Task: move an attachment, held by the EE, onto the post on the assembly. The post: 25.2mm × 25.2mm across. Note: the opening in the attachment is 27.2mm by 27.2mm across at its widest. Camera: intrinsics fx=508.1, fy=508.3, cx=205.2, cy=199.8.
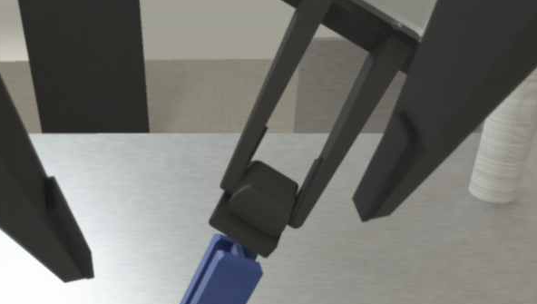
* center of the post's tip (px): [239, 250]
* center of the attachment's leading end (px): [246, 219]
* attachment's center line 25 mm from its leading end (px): [269, 190]
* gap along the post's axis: 16.2 mm
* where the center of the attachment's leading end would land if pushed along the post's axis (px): [233, 243]
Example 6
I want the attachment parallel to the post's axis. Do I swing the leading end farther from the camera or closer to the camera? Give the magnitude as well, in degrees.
closer, 20°
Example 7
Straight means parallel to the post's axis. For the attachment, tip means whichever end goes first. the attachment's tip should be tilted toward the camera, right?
yes
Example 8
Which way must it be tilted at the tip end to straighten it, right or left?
right
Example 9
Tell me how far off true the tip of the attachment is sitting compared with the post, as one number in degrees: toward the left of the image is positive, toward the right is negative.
8°
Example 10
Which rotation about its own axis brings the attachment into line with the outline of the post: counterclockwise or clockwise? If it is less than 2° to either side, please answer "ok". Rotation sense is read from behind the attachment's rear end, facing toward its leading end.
counterclockwise
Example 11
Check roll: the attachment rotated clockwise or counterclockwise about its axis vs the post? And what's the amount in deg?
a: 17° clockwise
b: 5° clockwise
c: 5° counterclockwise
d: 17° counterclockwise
a
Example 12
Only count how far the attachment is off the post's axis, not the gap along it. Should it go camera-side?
Yes.
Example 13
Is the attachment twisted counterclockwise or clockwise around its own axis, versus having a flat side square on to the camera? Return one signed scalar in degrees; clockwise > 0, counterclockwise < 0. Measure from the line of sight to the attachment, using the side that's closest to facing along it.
-11
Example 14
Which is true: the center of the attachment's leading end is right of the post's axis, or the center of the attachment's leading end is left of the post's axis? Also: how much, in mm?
left, 4.2 mm
